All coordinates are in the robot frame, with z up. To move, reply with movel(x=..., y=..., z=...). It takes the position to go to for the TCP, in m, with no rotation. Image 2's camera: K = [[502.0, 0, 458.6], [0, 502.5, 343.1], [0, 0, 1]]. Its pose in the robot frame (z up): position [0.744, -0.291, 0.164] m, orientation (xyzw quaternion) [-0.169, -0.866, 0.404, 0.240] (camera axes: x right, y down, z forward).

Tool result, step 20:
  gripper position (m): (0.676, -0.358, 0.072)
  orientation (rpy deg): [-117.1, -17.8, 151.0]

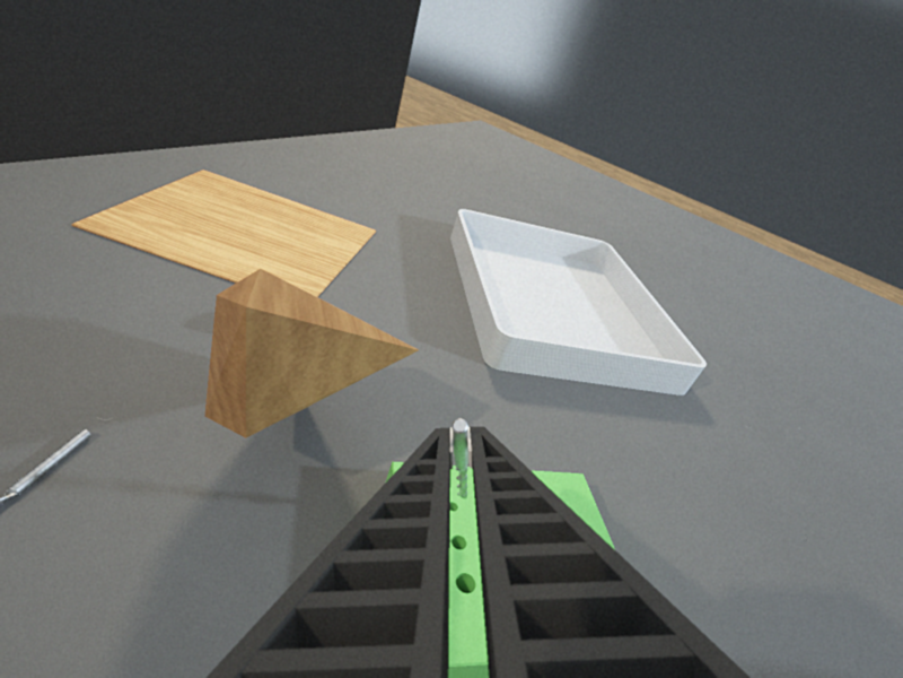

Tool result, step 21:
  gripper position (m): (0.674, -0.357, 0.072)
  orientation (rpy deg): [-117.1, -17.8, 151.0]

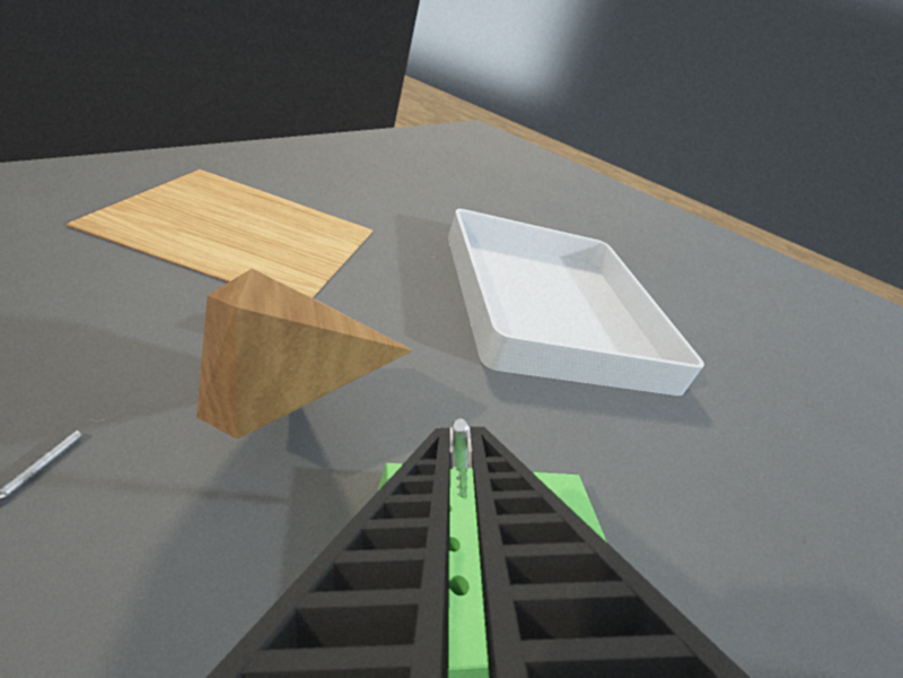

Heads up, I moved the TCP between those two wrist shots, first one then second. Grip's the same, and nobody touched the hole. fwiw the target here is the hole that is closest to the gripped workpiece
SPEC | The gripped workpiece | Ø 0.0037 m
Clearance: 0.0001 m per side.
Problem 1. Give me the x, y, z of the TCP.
(0.674, -0.357, 0.072)

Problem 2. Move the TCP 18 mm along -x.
movel(x=0.656, y=-0.357, z=0.072)

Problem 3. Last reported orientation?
[-117.1, -17.8, 151.0]

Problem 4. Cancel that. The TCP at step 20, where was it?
(0.676, -0.358, 0.072)
